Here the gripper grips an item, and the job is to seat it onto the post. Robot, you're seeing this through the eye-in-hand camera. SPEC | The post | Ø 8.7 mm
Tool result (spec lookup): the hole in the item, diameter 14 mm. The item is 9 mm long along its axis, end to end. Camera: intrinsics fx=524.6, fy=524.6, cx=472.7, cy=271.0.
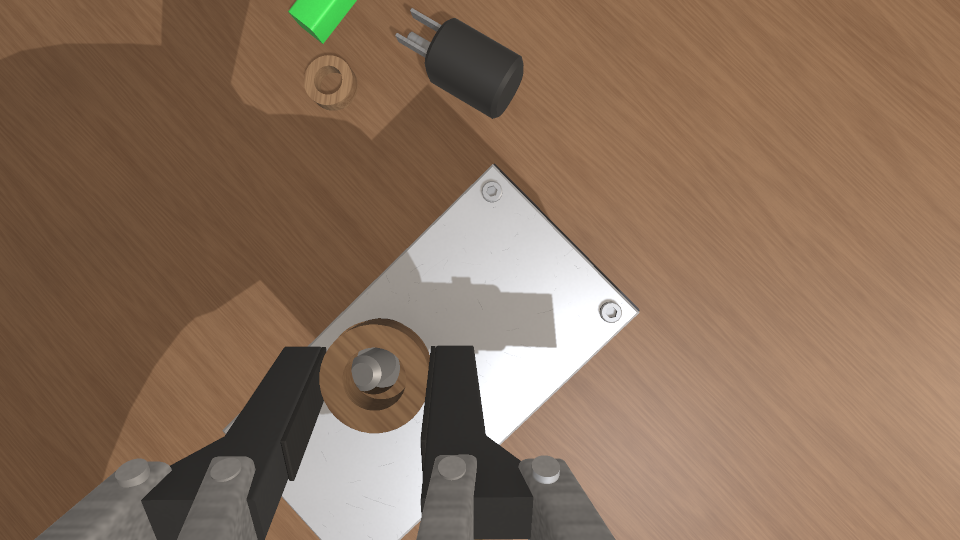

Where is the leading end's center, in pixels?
x=381, y=369

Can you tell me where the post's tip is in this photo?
x=361, y=374

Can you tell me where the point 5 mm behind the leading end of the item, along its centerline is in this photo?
x=377, y=375

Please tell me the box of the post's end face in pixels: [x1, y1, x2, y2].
[350, 363, 373, 385]

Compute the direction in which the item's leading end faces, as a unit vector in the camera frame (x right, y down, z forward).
[0.00, -0.04, 1.00]

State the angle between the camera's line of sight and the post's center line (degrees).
19

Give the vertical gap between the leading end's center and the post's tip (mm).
1.3

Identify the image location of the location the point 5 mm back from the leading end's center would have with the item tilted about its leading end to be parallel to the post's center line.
x=375, y=373

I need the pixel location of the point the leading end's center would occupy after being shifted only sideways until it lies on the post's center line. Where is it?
x=360, y=375

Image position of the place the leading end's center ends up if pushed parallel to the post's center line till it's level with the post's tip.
x=382, y=368

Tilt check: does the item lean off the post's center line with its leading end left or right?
left

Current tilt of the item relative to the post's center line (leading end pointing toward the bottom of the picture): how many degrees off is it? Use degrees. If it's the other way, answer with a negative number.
-3

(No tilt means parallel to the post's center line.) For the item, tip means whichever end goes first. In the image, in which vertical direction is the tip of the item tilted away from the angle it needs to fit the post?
Up

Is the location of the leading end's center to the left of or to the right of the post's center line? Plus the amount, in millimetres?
5.0 mm right

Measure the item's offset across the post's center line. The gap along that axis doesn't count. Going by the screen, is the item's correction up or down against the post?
The correction is down on the screen.

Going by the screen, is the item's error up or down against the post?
The error is up on the screen.
